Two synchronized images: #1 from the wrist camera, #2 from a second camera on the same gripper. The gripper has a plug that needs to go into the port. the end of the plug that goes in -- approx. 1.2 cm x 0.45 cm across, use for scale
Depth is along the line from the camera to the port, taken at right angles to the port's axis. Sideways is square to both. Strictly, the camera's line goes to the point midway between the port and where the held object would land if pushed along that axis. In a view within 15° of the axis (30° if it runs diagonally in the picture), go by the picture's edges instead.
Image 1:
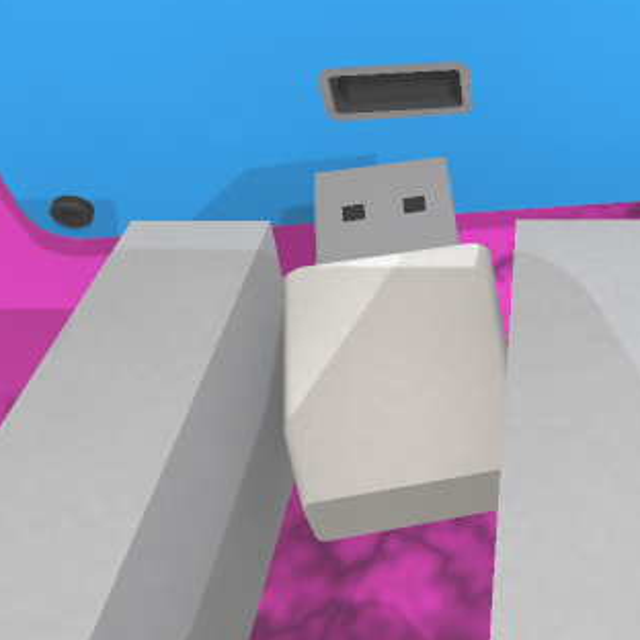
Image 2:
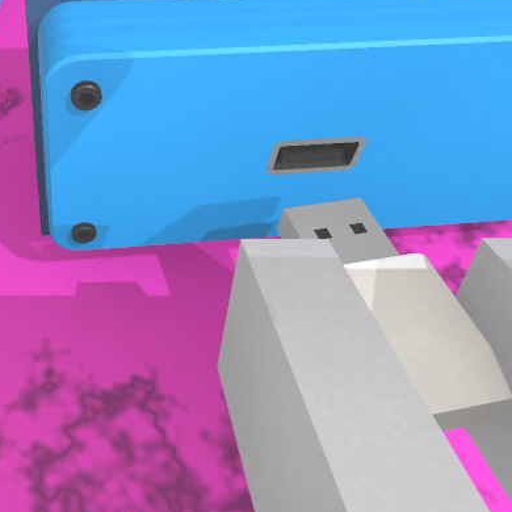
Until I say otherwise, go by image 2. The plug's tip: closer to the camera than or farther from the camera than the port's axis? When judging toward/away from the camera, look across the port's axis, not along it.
Farther
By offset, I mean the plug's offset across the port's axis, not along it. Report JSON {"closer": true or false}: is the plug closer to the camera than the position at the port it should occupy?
{"closer": false}
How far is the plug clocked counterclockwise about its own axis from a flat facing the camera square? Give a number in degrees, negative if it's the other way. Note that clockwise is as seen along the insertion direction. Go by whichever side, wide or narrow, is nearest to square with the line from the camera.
-35
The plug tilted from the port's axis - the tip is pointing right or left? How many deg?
Left, 5 deg
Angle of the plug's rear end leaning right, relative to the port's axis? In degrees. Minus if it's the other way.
5
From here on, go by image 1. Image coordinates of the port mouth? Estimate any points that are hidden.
(396, 91)
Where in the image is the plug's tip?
(383, 179)
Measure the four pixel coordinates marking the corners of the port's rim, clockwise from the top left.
(327, 76), (459, 69), (463, 106), (336, 114)
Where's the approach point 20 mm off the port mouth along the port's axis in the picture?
(392, 253)
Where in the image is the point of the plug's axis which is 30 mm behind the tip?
(410, 472)
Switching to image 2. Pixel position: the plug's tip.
(317, 212)
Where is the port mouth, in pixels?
(315, 156)
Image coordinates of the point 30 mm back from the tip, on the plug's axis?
(431, 400)
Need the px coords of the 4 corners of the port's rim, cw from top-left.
(279, 146), (360, 141), (349, 165), (271, 170)
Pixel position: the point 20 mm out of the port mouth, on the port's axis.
(368, 259)
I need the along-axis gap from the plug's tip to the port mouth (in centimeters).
0.82 cm
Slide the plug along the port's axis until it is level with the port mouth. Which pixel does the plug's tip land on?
(299, 173)
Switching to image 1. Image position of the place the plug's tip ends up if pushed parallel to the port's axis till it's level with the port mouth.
(385, 119)
